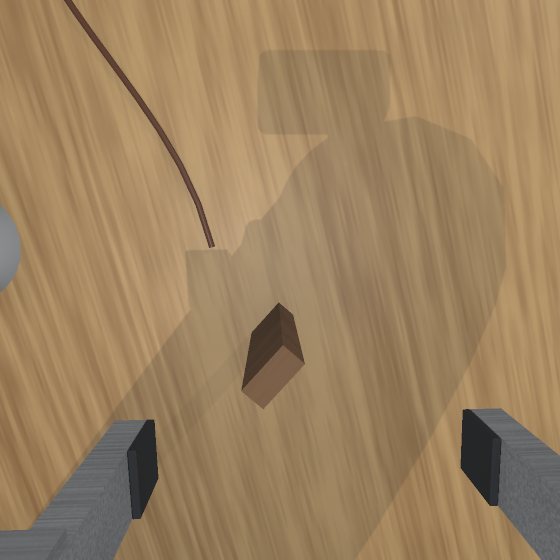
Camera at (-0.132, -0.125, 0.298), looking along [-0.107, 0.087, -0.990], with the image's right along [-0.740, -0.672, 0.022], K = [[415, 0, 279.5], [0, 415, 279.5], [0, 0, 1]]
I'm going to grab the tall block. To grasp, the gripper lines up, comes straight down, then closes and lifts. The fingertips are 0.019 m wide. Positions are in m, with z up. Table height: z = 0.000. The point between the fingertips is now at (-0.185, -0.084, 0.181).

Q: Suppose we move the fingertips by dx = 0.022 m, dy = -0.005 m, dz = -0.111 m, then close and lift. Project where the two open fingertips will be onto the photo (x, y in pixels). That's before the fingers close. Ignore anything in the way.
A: (186, 310) and (350, 305)

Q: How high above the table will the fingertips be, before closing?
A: 0.070 m

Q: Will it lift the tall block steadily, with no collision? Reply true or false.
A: false
